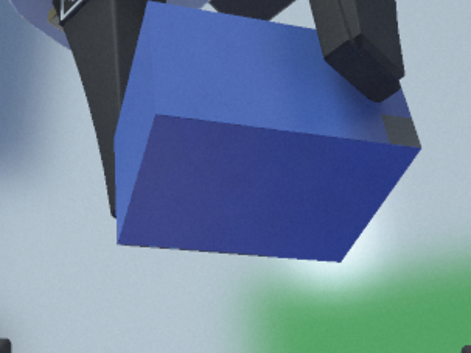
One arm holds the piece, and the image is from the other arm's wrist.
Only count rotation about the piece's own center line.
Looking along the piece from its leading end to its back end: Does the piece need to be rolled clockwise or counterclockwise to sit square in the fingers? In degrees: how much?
Clockwise, 31°
